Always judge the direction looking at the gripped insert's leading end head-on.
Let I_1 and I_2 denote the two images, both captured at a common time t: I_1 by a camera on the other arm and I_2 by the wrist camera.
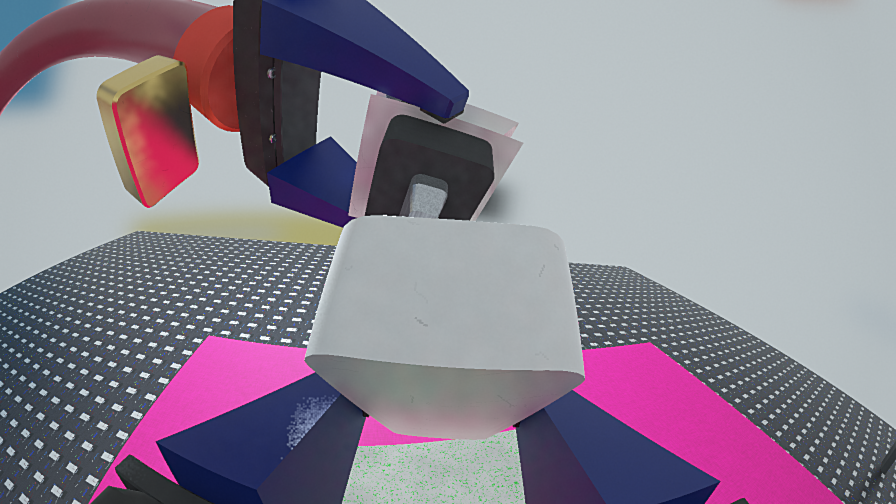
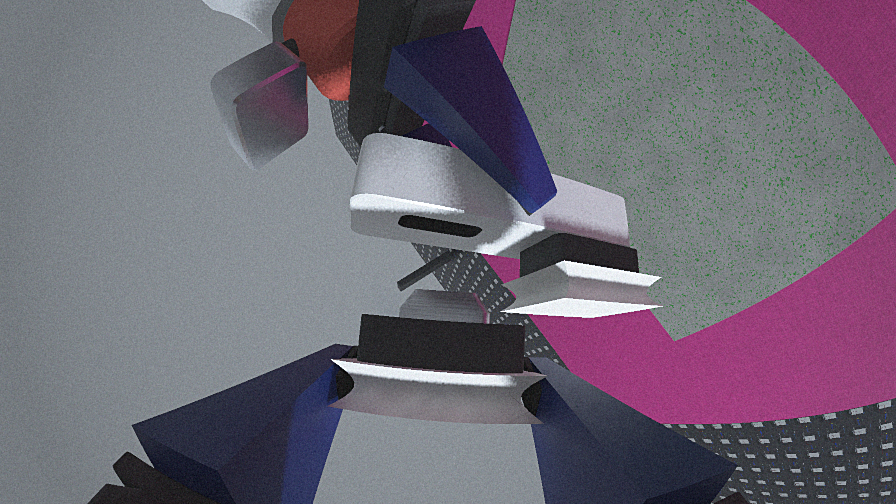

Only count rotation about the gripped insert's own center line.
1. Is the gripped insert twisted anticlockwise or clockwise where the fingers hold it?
Clockwise
